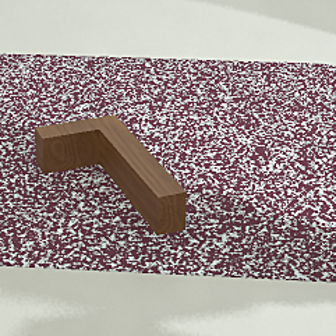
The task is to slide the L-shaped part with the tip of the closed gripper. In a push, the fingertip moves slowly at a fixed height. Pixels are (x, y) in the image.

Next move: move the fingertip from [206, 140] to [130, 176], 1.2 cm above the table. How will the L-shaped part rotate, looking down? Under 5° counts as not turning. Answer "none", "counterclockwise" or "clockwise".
clockwise
